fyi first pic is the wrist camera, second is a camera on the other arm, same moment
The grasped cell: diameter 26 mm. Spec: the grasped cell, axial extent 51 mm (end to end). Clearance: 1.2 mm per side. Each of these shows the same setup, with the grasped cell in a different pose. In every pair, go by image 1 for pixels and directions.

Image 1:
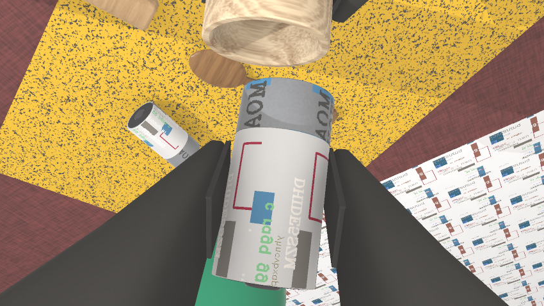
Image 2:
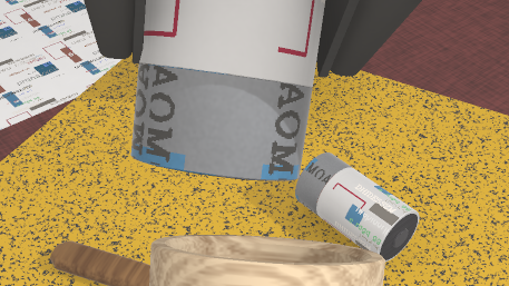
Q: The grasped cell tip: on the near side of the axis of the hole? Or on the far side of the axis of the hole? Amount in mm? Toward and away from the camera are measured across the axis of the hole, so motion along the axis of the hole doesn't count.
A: 8 mm to the far side
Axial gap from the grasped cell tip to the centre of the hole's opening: 11 mm

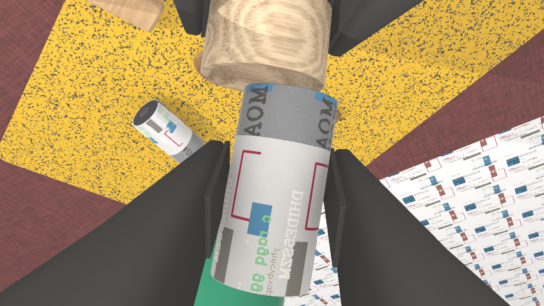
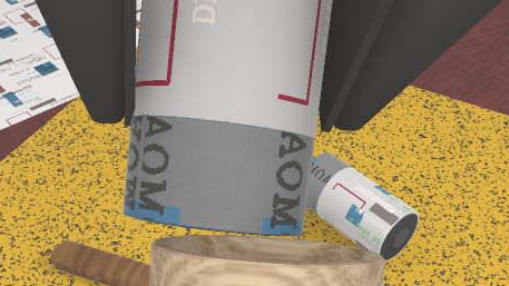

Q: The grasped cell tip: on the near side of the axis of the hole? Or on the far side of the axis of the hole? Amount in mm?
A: 0 mm
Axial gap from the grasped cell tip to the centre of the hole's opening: 3 mm

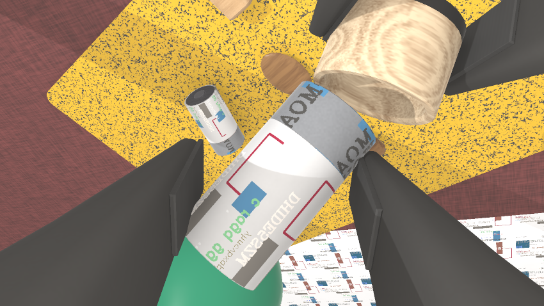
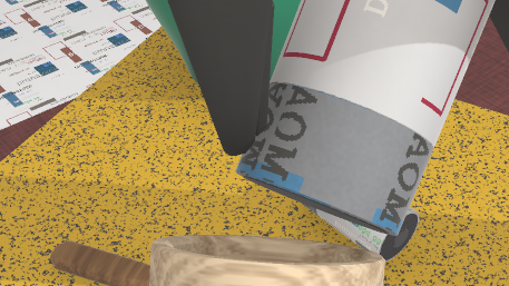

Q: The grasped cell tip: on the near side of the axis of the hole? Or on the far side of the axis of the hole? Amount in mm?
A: 1 mm to the far side
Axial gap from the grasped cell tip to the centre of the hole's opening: 6 mm

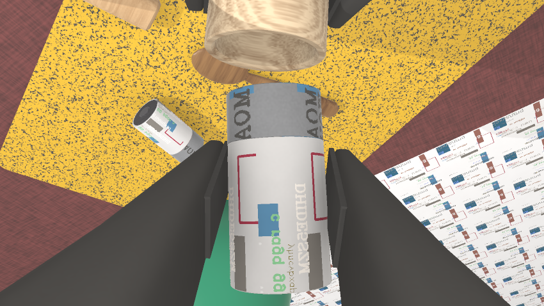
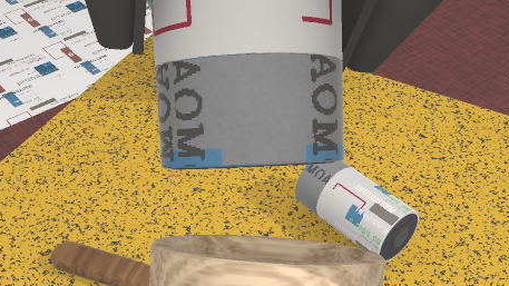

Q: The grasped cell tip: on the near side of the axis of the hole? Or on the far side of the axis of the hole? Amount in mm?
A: 1 mm to the near side
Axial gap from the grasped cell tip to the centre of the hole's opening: 12 mm

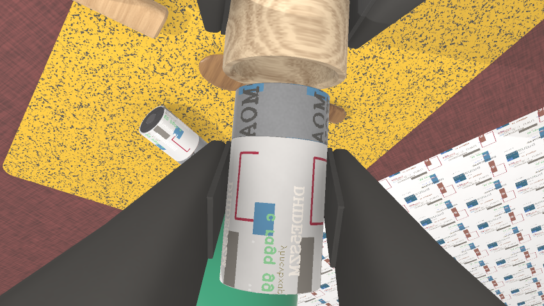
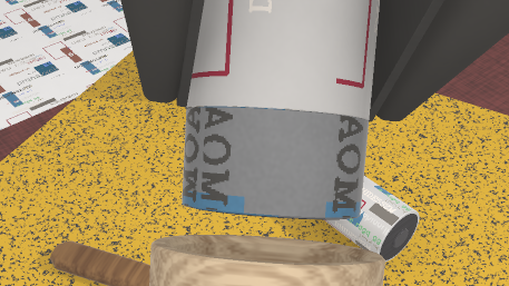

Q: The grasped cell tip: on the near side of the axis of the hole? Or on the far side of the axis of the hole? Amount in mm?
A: 0 mm
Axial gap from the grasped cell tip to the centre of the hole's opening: 5 mm

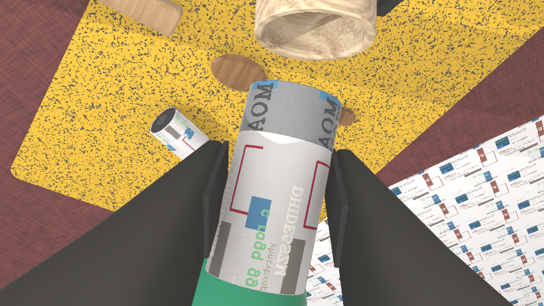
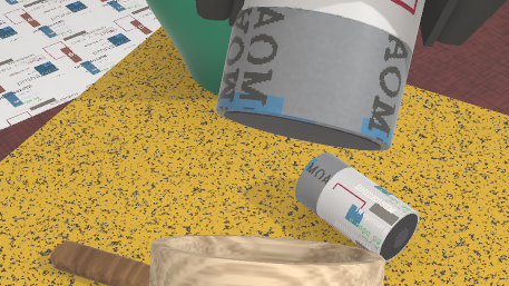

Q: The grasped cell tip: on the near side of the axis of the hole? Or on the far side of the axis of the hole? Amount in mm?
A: 1 mm to the far side
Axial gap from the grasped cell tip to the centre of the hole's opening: 17 mm
